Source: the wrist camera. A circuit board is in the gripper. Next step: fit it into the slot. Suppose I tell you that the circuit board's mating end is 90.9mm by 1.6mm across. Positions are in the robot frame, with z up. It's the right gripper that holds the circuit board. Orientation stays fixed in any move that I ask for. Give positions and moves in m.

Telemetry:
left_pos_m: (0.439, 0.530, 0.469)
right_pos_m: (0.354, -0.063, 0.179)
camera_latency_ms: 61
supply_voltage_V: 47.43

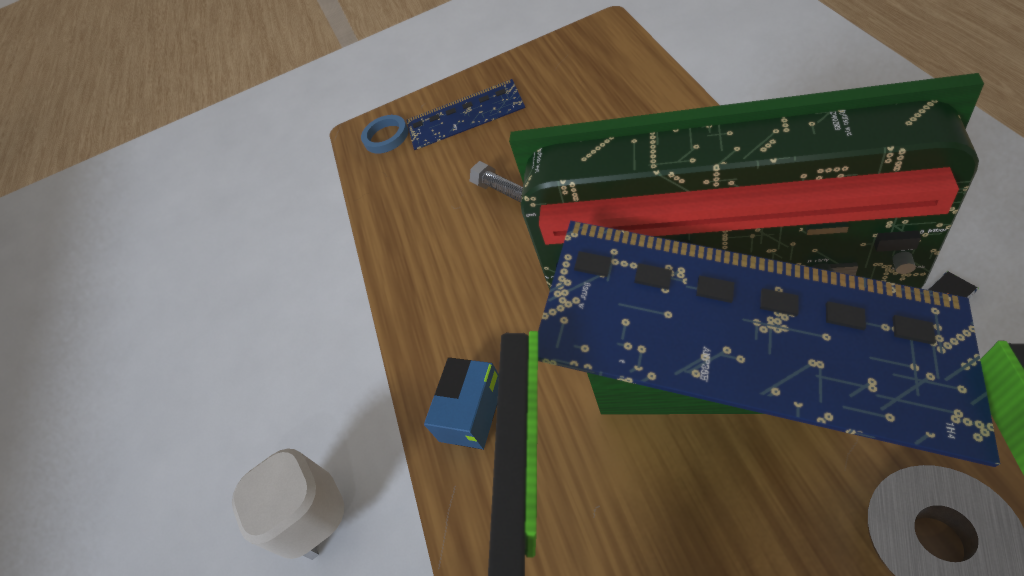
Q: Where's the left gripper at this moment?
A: (0.439, 0.530, 0.469)
